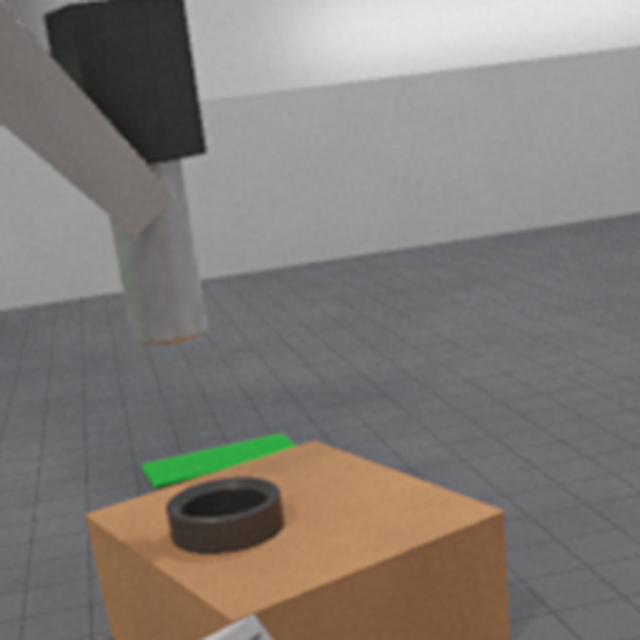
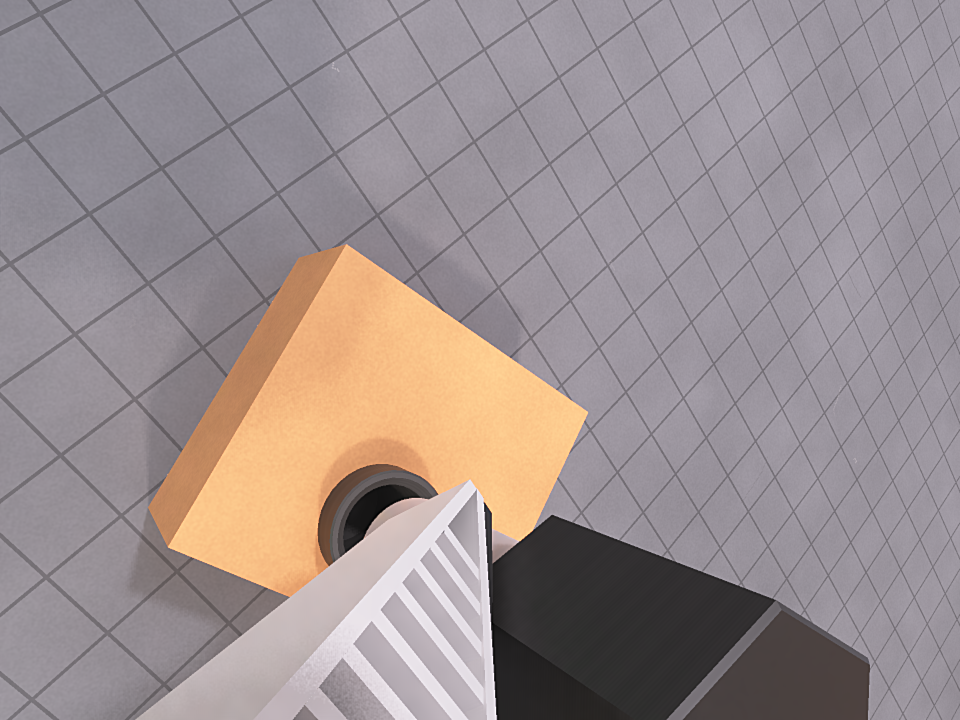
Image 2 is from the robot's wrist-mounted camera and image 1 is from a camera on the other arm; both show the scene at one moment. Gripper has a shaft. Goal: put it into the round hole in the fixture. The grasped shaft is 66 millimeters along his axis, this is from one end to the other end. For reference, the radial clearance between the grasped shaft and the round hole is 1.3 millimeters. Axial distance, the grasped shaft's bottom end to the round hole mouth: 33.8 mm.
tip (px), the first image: (170, 337)
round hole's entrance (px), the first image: (223, 497)
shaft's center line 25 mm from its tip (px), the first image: (150, 219)
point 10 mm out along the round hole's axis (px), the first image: (216, 454)
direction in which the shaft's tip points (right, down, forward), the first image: [0.12, 0.92, 0.37]
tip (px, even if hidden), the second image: (407, 550)
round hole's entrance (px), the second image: (391, 533)
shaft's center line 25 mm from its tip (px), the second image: (492, 604)
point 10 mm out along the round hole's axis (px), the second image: (412, 546)
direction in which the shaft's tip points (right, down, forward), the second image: [-0.50, -0.04, 0.86]
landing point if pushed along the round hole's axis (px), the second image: (334, 503)
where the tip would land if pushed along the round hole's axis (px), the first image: (195, 481)

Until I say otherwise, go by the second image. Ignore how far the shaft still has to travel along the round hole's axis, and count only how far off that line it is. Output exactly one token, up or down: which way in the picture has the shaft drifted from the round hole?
up

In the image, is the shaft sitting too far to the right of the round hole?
No

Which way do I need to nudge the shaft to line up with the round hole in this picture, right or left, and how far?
Right, 11.8 mm

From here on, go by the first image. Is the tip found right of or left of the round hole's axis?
left

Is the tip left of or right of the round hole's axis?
left

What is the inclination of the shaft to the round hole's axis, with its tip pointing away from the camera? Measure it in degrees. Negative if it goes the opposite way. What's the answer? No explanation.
0
